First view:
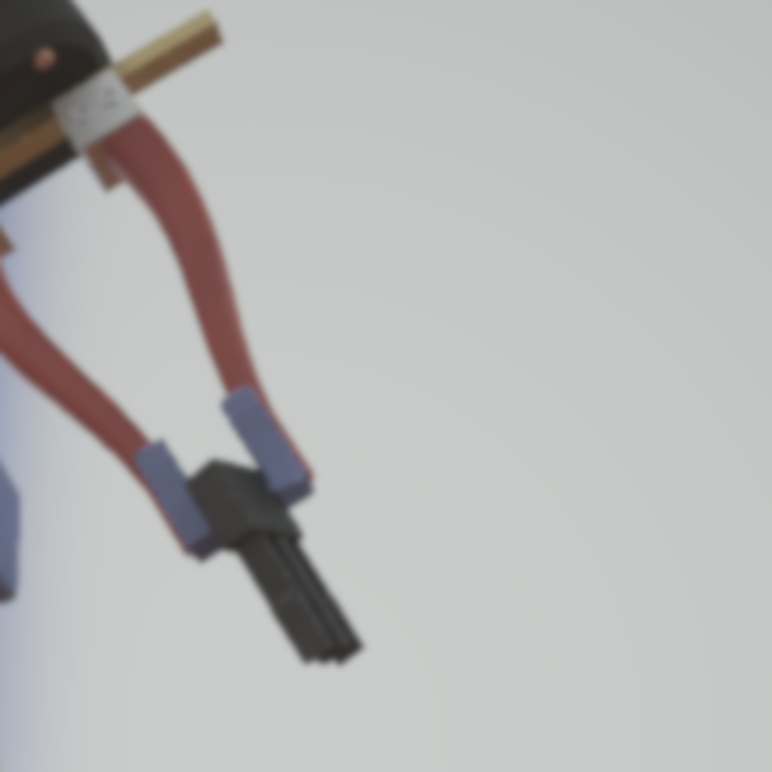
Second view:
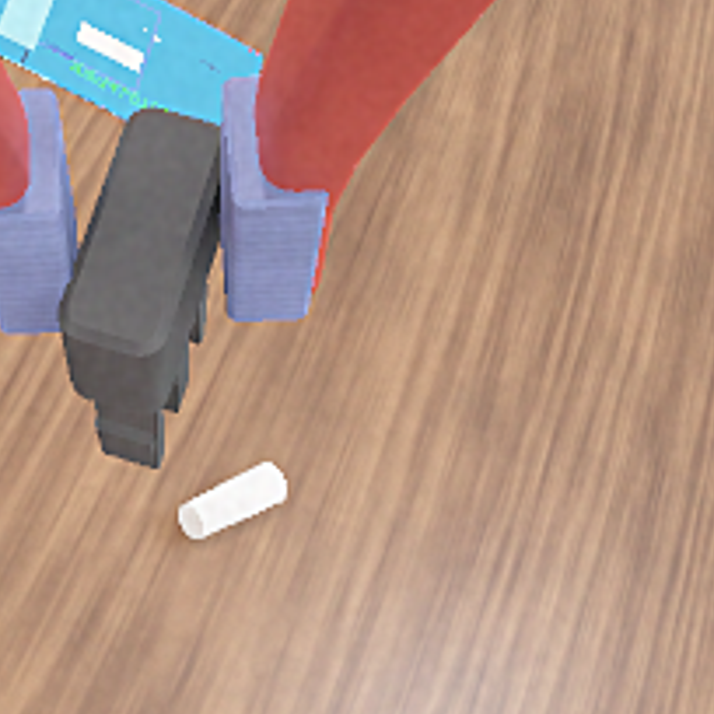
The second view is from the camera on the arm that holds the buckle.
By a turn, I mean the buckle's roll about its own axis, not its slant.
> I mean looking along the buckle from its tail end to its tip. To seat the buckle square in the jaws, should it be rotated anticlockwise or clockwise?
Anticlockwise

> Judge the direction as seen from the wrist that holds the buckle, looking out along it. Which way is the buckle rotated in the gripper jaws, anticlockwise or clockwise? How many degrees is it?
21° clockwise
